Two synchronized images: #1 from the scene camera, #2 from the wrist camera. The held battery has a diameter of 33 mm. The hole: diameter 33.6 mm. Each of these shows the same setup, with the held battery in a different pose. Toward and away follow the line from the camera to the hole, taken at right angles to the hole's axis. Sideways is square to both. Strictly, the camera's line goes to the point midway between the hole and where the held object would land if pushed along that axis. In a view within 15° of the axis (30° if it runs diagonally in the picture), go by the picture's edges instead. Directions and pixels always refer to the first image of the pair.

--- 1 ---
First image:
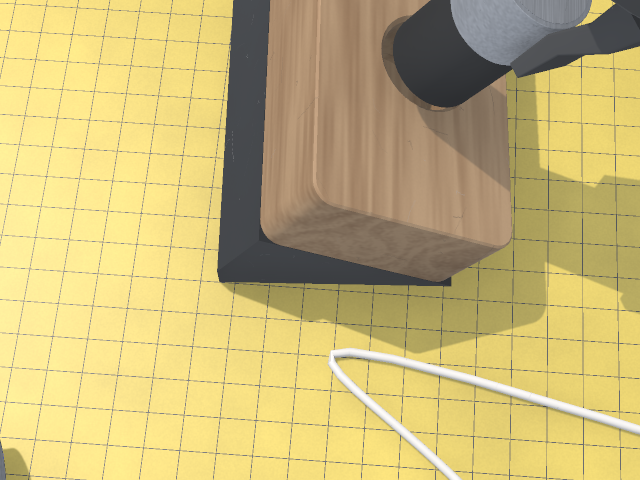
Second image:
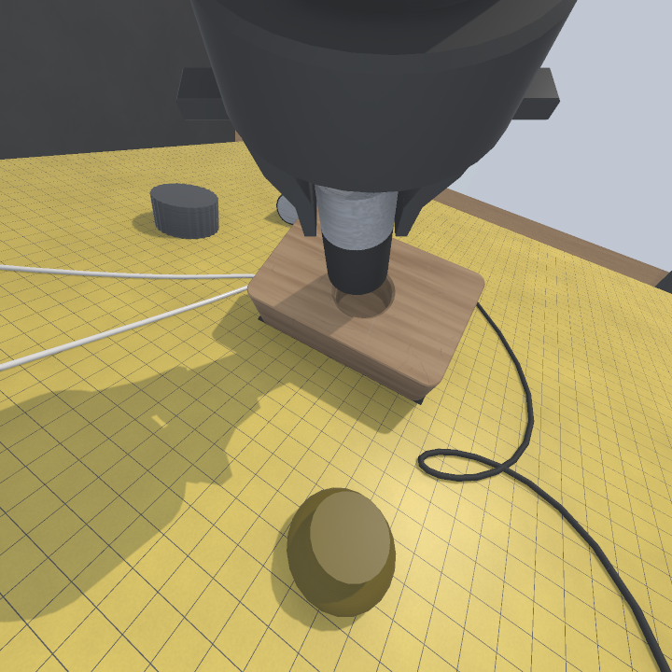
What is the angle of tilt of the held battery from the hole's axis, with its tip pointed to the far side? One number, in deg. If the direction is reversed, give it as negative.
4.1

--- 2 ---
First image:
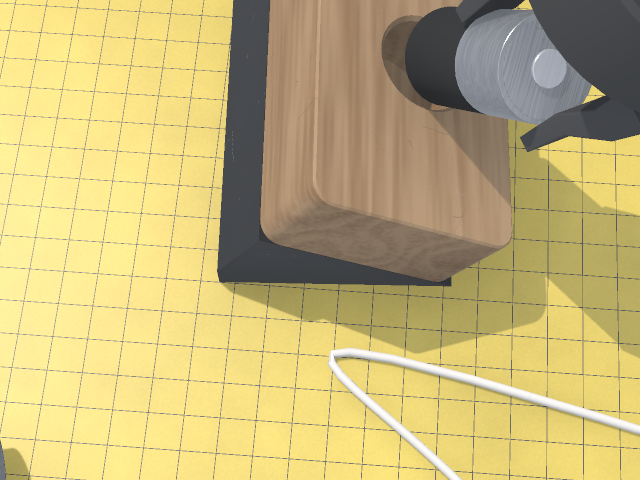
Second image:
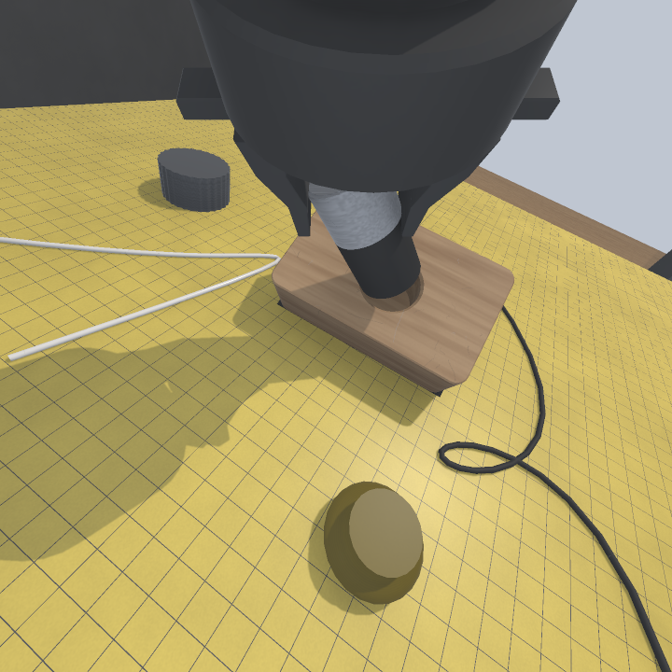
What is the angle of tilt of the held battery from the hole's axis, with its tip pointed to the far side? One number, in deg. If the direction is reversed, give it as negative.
25.3
